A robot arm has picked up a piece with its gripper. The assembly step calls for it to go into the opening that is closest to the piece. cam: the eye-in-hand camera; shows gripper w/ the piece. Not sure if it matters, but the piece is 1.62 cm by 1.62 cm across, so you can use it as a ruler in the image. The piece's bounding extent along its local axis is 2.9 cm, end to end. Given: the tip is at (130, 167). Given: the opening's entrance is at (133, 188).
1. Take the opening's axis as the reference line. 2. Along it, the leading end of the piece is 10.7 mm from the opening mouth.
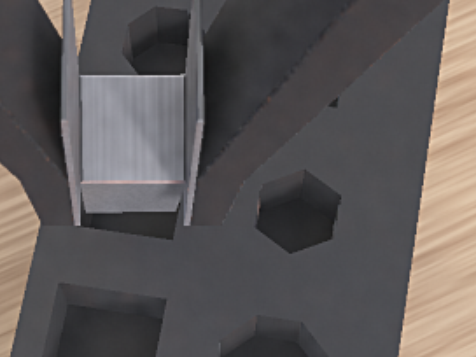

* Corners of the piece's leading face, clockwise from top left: (87, 124), (172, 123), (172, 209), (88, 210)
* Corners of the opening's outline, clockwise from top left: (95, 137), (190, 150), (172, 240), (76, 226)
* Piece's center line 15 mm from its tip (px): (131, 149)
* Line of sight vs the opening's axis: 26.8 degrees
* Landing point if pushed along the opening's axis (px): (134, 193)
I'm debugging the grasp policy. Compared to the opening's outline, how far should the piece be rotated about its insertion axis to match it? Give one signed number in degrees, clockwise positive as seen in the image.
11.0°
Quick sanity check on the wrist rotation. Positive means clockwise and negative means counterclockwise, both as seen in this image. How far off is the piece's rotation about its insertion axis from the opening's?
-11.0°
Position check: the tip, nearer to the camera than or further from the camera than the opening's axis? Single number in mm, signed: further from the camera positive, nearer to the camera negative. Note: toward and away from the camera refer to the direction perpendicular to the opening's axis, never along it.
-1.2
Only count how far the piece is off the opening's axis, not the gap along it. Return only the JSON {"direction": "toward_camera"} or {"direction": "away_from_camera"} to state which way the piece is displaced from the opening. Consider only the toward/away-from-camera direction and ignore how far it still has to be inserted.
{"direction": "toward_camera"}
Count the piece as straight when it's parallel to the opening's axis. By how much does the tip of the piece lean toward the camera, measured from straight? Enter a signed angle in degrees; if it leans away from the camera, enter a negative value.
-17.3°
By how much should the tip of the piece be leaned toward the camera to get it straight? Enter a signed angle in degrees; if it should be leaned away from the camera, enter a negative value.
17.3°
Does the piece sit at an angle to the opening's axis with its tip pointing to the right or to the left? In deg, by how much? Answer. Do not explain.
2.8 degrees left
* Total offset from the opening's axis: 1.2 mm
